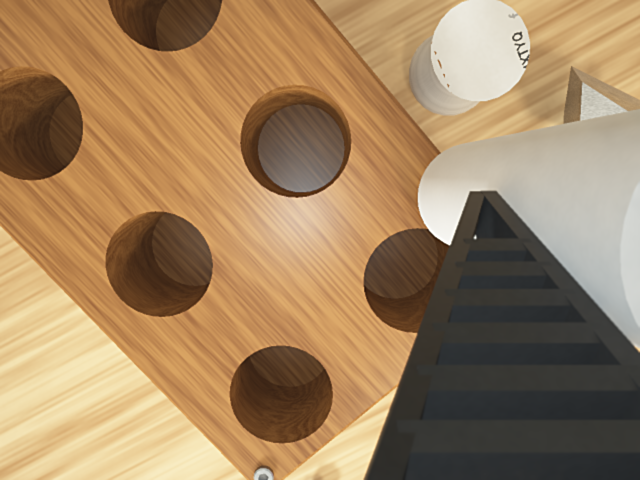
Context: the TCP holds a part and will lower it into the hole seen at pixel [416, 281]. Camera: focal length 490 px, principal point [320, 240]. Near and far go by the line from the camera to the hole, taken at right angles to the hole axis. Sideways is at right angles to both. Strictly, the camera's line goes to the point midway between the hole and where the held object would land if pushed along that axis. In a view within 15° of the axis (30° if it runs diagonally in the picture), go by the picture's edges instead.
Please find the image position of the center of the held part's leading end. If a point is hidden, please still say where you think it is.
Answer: [468, 195]

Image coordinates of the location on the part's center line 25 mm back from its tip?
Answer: [507, 201]

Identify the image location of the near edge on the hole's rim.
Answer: [370, 255]

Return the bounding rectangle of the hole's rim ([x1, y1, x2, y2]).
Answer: [363, 228, 470, 332]

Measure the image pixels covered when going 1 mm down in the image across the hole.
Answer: 3.6

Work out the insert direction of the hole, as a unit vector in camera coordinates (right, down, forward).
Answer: [0.00, -0.14, 0.99]

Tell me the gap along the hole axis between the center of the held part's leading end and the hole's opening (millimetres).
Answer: 7.4

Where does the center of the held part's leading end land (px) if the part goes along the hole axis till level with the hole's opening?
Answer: [460, 194]

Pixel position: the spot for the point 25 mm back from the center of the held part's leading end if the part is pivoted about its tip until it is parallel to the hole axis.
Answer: [506, 201]

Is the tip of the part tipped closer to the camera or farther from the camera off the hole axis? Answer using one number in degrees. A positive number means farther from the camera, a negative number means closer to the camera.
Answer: 0

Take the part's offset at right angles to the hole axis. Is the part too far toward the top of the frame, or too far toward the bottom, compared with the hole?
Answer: Too far toward the top

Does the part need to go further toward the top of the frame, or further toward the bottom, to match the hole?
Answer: Further toward the bottom

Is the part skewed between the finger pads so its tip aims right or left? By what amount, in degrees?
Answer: 0°
